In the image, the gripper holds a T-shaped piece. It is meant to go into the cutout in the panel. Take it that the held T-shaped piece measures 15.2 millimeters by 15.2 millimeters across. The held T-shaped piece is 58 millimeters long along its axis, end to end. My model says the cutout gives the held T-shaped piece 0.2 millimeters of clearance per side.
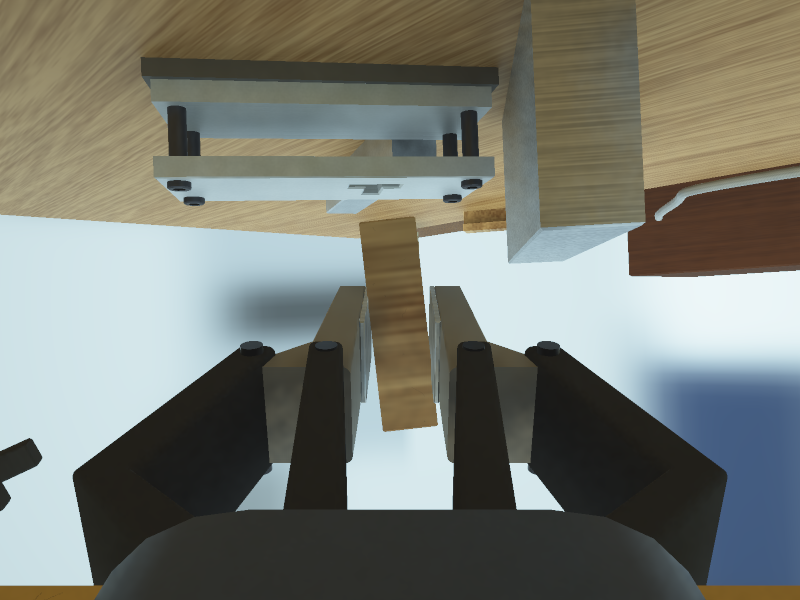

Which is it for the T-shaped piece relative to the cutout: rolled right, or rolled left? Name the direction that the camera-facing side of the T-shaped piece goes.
left
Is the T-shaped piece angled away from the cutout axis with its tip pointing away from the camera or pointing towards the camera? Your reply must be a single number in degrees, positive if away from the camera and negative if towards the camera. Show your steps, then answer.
If it were straight, the T-shaped piece would be seen about 82° from end-on
It's seen about 86° from end-on
Its back end leans 86 - 82 = 4° away from the camera, so its tip points towards the camera
So: -4
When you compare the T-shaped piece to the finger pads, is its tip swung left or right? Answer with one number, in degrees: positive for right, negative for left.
-6
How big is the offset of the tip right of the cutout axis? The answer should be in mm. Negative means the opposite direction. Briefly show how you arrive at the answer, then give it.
Tip at [387, 221], cutout at [373, 189]
Gap along the axis ≈ 12.8 mm
Pushed straight in, it lands at [385, 175]
Its miss has a component of 12.8 px right
Scale that way ≈ 3.36 px/mm
Offset = 12.8 / 3.36 = 3.8 mm
So: 3.8
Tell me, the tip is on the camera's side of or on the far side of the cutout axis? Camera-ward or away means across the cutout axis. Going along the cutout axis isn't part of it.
camera's side
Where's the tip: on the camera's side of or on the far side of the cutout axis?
camera's side
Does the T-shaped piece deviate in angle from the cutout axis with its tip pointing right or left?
left
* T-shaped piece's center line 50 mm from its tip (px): [407, 396]
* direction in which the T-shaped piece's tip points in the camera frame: [-0.11, -0.99, -0.06]
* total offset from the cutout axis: 19.6 mm
